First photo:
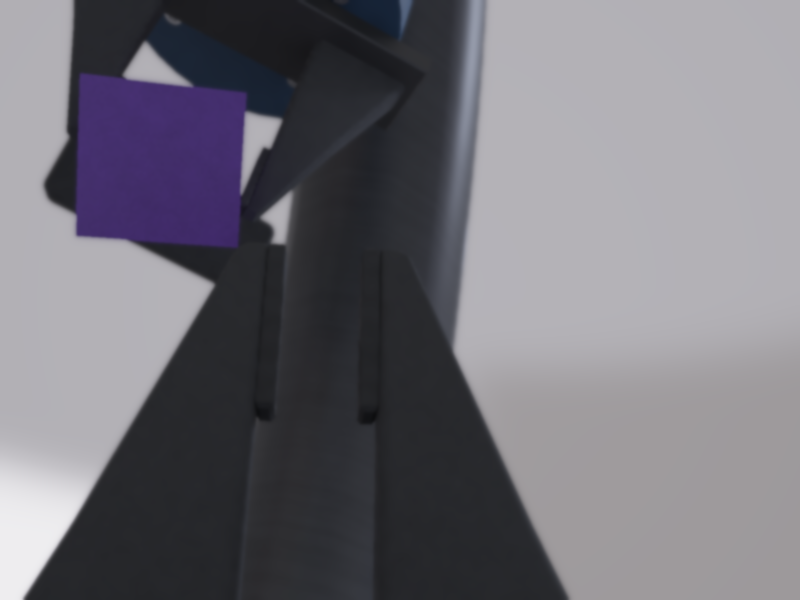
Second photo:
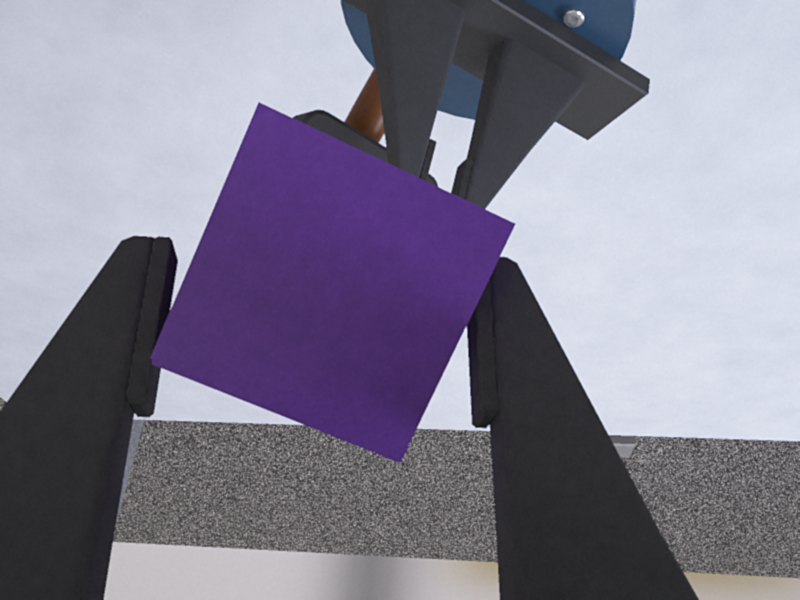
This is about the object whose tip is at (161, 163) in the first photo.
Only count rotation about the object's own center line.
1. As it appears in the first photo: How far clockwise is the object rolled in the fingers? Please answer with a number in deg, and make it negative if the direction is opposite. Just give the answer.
-21
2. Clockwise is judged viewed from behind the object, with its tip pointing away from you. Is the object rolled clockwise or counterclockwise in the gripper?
clockwise
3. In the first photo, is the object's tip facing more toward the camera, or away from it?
toward
